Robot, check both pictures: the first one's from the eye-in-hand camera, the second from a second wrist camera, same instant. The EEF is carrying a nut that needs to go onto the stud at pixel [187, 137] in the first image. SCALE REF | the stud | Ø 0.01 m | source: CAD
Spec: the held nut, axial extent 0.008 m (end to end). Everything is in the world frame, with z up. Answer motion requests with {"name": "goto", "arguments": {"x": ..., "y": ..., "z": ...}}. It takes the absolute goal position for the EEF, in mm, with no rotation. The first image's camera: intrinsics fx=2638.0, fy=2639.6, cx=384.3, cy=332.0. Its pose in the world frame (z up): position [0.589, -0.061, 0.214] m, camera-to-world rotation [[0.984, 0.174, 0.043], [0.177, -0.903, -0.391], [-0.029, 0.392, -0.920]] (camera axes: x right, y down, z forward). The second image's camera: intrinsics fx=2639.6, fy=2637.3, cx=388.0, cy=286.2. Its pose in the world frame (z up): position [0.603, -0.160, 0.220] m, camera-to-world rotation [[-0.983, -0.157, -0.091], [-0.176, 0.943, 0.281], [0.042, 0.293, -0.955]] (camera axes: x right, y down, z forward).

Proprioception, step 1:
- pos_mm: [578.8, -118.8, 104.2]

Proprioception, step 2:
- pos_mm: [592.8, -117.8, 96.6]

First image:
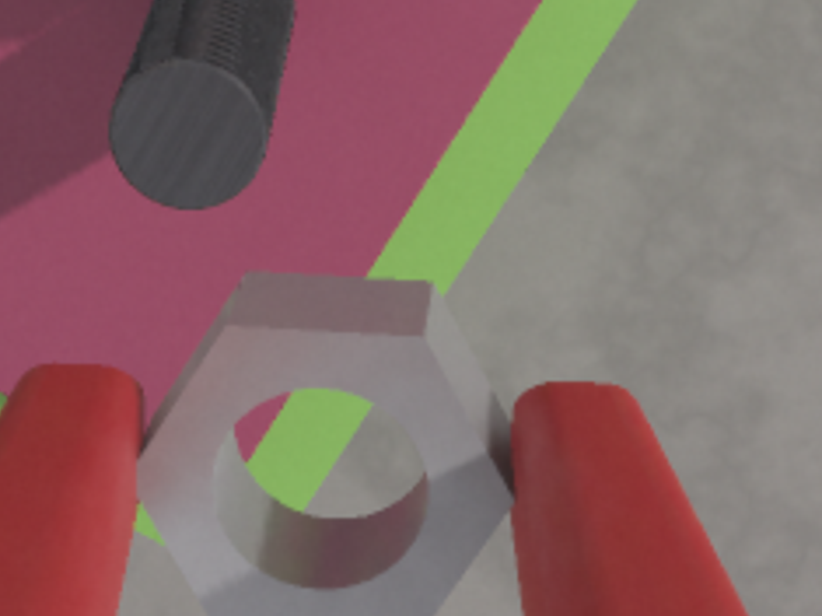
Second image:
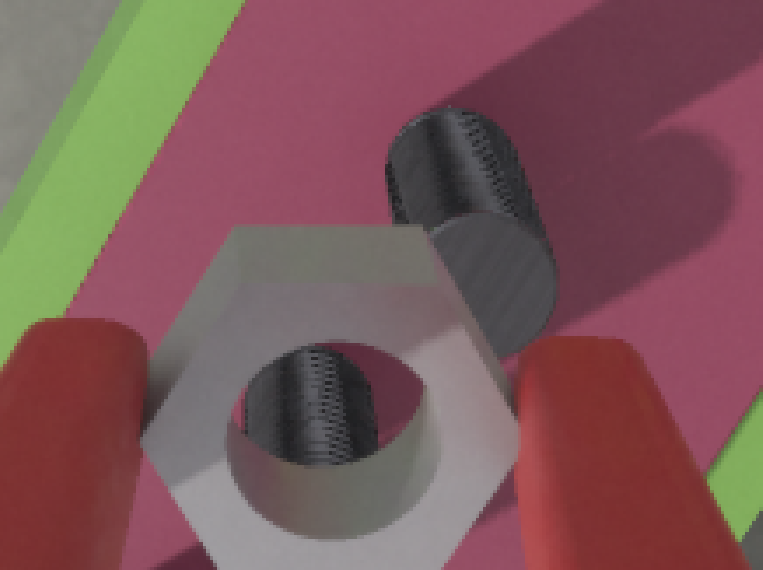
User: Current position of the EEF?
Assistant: [592.8, -117.8, 96.6]

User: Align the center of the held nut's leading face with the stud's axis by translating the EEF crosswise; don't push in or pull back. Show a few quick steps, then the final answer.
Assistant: Now at [592.8, -117.8, 96.6]
Move by [-11.0, 3.0, 0.0]
x: 592.8 - 11.0 = 581.8
y: -117.8 + 3.0 = -114.8
z: 96.6 + 0.0 = 96.6
=> {"name": "goto", "arguments": {"x": 581.8, "y": -114.8, "z": 96.6}}

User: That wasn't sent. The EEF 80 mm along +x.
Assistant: {"name": "goto", "arguments": {"x": 672.8, "y": -117.8, "z": 96.6}}
